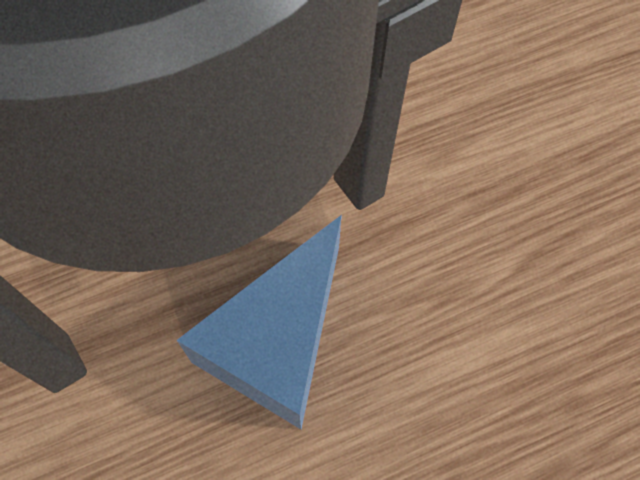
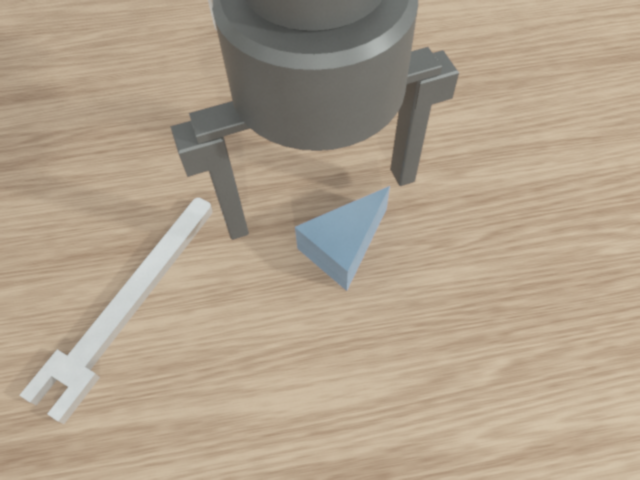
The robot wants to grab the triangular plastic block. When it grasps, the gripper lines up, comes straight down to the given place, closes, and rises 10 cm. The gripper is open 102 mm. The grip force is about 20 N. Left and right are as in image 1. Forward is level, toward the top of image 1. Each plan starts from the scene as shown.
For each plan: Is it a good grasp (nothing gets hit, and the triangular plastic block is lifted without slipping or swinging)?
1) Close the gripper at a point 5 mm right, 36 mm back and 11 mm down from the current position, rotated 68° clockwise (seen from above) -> Yes.
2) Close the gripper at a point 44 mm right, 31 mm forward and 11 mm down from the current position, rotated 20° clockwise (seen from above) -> No.
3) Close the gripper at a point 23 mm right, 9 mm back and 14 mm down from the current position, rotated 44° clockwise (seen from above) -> Yes.
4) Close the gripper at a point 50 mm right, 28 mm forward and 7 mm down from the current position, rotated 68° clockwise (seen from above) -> No.
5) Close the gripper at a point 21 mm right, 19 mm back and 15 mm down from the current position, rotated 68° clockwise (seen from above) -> Yes.
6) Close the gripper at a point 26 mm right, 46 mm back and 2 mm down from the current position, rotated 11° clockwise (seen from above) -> No.
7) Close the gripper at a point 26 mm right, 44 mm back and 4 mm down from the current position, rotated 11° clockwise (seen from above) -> No.
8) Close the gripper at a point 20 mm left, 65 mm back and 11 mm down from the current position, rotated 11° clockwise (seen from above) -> No.
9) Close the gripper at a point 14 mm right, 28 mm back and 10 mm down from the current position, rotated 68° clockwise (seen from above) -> Yes.
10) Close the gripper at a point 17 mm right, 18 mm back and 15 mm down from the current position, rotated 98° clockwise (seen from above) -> Yes.
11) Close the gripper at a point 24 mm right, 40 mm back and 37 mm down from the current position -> No.
